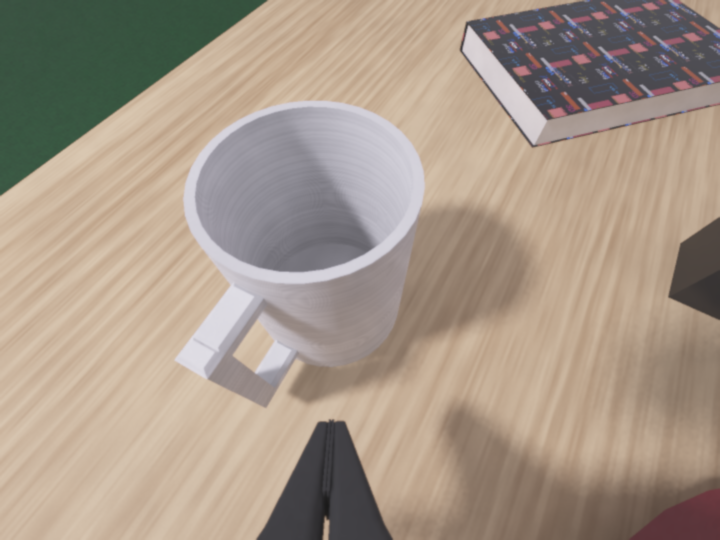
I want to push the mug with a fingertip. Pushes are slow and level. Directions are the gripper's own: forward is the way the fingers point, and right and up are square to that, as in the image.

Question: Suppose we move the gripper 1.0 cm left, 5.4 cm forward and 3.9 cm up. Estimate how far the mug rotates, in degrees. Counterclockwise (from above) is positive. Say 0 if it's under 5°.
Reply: 0
